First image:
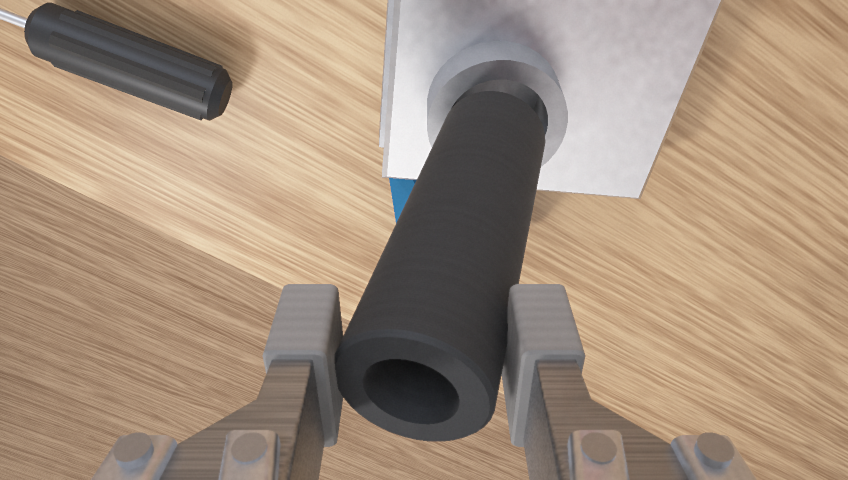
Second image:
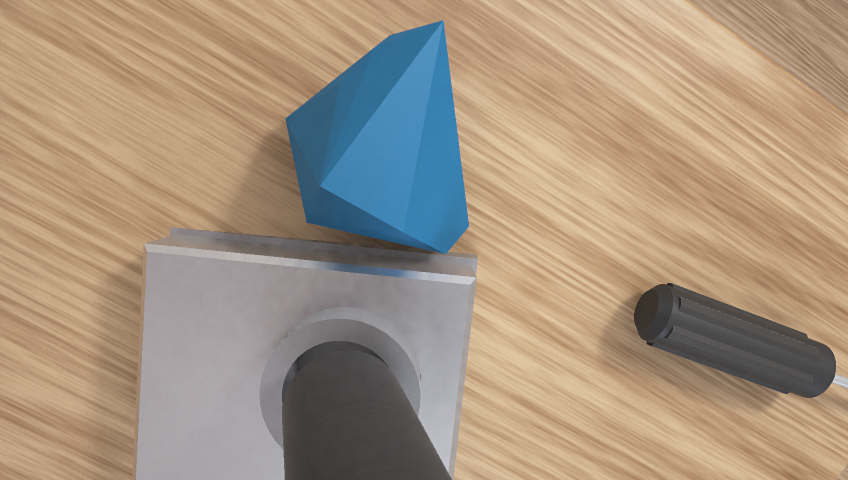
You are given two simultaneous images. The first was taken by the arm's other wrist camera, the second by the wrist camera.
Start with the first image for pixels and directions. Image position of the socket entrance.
(497, 126)

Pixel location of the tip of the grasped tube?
(492, 139)

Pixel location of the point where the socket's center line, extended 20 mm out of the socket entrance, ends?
(503, 165)

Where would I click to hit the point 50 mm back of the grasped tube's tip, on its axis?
(457, 249)

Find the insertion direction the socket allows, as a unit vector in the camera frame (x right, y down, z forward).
[0.00, -0.65, 0.76]

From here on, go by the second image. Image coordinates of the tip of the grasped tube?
(343, 408)

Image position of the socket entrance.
(340, 397)

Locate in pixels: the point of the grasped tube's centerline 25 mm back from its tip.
(358, 459)

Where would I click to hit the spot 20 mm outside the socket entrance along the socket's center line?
(327, 431)

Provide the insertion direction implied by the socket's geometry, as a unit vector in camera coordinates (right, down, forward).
[0.00, -0.12, 0.99]

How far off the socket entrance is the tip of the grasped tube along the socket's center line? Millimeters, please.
7.1 mm

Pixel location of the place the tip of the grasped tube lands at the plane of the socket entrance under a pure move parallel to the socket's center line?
(347, 397)

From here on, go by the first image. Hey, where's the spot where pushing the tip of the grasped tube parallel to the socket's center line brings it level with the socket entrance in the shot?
(490, 126)

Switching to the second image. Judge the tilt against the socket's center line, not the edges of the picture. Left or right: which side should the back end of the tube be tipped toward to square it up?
Left

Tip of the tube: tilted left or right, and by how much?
Left by 14°

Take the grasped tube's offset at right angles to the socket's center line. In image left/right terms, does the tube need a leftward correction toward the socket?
Yes

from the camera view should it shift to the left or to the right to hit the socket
to the left
